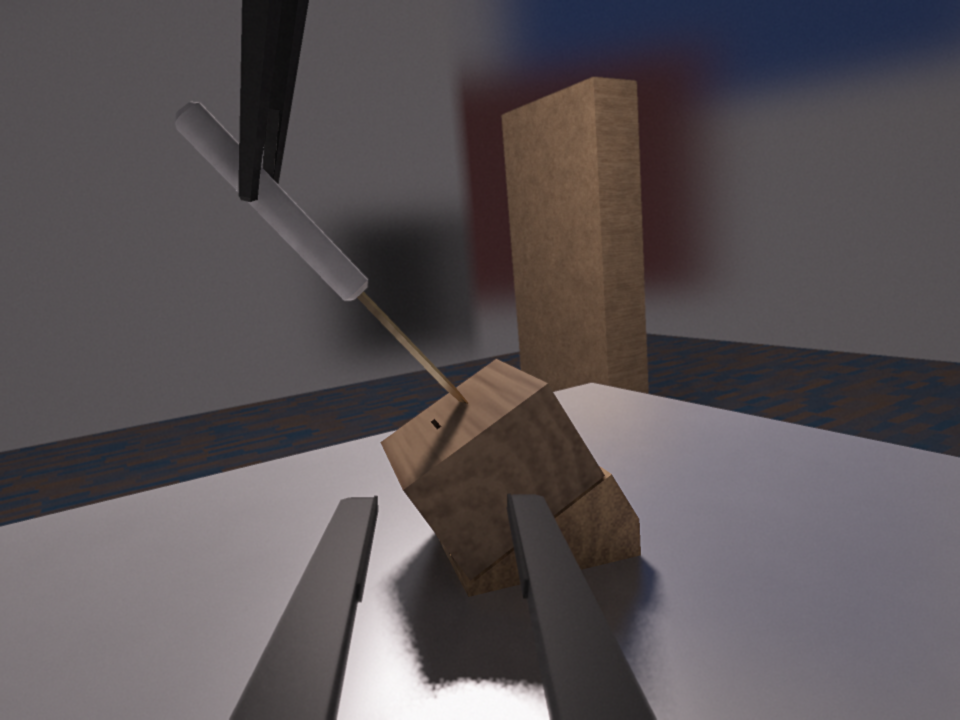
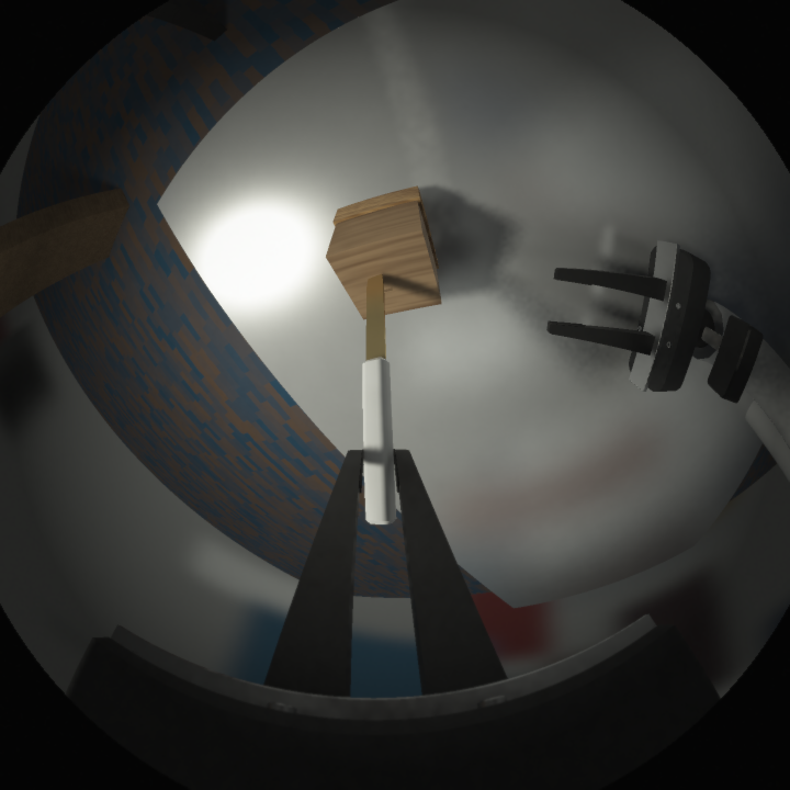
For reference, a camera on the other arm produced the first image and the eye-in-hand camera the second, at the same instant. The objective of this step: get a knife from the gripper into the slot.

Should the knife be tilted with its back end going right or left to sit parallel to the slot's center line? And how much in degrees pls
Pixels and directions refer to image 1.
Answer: right, 9°
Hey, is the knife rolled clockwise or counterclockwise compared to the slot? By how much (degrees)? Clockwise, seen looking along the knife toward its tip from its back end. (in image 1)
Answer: counterclockwise, 9°
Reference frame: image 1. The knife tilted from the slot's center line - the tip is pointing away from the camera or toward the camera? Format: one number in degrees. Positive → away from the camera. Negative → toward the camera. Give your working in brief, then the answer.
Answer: If it were straight, the knife would be seen about 71° from end-on
It's seen about 71° from end-on
Its back end leans 71 - 71 = 0°
Final answer: 0
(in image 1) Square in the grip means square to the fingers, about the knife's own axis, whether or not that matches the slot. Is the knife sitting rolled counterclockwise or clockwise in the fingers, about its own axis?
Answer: counterclockwise
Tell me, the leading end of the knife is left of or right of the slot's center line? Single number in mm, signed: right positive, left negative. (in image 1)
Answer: 14.8
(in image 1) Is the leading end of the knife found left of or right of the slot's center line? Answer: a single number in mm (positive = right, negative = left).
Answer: 14.8
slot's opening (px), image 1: (435, 424)
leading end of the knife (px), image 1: (463, 402)
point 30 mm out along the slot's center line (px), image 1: (395, 366)
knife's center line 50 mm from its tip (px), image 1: (381, 317)
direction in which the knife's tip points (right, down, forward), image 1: [0.65, 0.70, 0.30]
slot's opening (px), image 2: (383, 291)
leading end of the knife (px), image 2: (375, 276)
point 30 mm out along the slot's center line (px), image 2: (382, 322)
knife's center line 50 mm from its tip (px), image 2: (375, 341)
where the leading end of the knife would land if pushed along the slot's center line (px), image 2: (375, 276)
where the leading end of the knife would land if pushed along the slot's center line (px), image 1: (464, 402)
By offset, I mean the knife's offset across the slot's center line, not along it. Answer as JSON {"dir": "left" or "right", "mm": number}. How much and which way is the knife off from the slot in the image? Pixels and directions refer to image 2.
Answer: {"dir": "left", "mm": 6.3}
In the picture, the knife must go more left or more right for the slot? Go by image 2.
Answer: More right
